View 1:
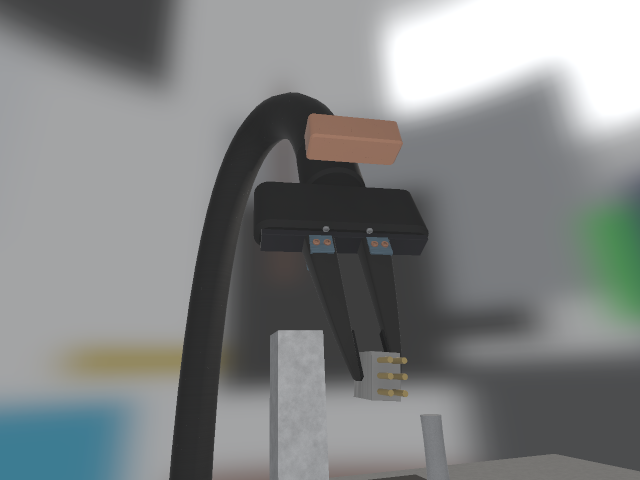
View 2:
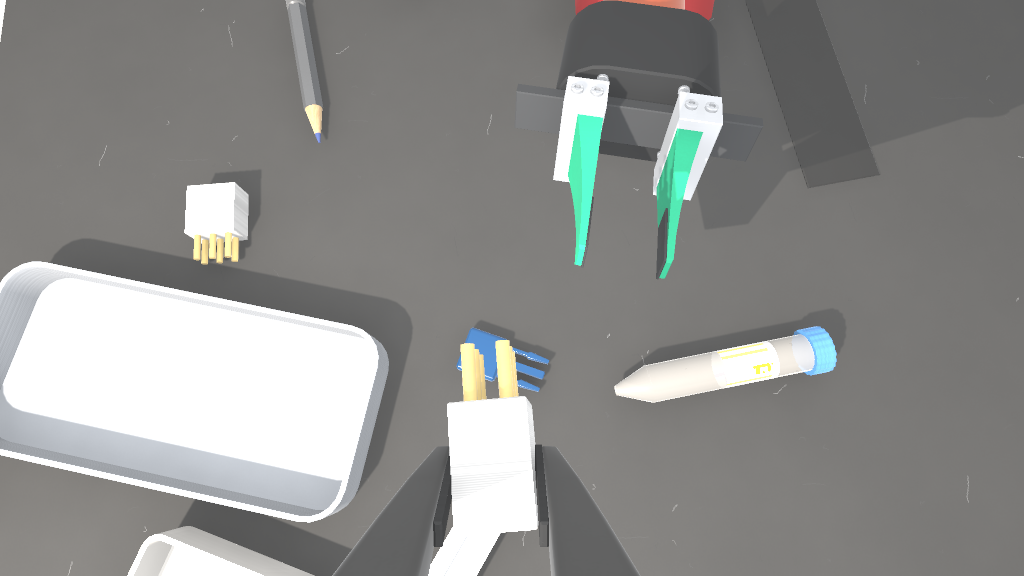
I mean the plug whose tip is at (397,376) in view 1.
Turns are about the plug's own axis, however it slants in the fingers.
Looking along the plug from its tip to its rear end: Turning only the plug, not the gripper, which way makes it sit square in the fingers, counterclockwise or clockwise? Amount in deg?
counterclockwise, 4.4°

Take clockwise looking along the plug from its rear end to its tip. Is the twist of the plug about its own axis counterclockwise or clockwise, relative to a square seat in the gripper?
counterclockwise
